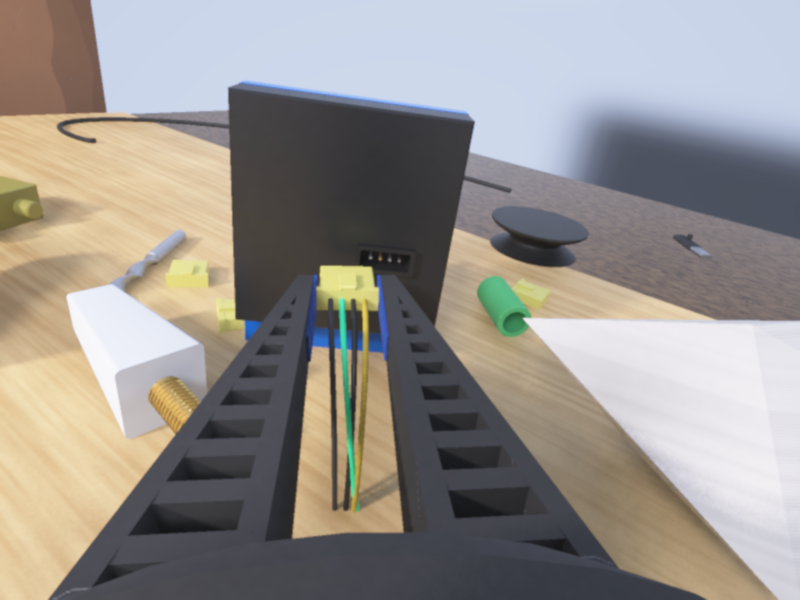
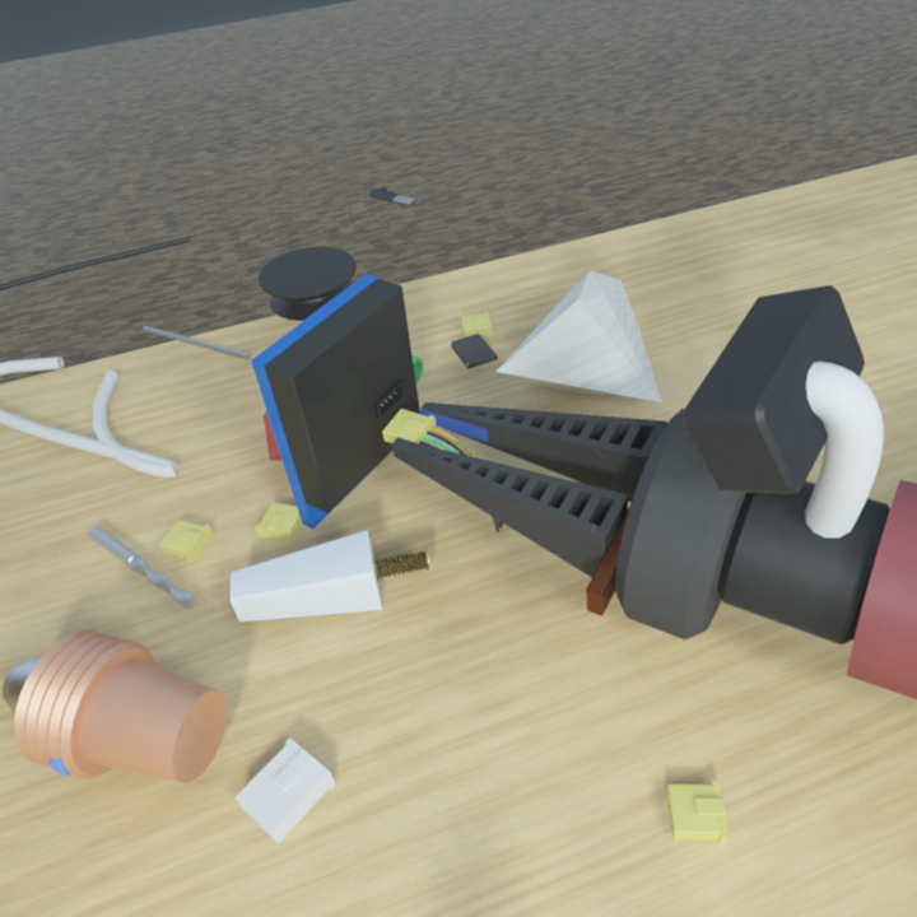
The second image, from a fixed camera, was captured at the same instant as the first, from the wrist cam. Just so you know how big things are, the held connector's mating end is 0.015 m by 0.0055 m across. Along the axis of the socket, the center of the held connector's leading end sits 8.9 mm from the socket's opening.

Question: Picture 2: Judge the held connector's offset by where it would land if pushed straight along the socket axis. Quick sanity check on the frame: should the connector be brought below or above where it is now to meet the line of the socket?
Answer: Above
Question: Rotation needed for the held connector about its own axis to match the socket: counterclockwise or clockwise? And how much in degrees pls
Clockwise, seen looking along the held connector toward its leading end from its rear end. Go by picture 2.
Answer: 3° clockwise
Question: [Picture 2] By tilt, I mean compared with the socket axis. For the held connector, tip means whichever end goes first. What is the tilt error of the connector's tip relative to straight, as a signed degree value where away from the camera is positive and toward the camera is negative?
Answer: -3°
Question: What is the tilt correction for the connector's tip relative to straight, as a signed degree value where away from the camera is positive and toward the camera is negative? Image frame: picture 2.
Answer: +3°
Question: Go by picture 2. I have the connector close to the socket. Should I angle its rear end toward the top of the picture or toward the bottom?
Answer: Bottom
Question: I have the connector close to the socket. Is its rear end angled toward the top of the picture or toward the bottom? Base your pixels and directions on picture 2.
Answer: Top
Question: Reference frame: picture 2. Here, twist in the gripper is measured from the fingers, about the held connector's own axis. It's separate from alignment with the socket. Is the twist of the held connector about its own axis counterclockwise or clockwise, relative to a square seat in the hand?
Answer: clockwise
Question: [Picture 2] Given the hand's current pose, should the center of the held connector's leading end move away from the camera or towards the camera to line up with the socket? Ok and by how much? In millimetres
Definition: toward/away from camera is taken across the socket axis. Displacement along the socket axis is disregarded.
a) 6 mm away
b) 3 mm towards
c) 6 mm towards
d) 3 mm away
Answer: a
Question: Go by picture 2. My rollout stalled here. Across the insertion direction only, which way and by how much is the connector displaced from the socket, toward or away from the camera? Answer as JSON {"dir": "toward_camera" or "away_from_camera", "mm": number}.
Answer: {"dir": "toward_camera", "mm": 6}
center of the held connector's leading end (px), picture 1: [346, 274]
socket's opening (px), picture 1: [384, 261]
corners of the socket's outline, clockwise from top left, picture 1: [360, 249], [411, 255], [408, 273], [358, 267]
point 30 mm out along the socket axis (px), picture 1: [385, 309]
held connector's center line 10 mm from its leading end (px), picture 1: [347, 290]
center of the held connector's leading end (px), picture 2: [392, 424]
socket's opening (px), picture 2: [391, 400]
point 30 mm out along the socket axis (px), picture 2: [450, 422]
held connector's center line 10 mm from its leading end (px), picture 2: [413, 431]
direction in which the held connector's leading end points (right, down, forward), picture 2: [-0.87, -0.28, 0.40]
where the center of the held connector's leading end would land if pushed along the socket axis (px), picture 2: [375, 417]
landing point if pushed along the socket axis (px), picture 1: [348, 261]
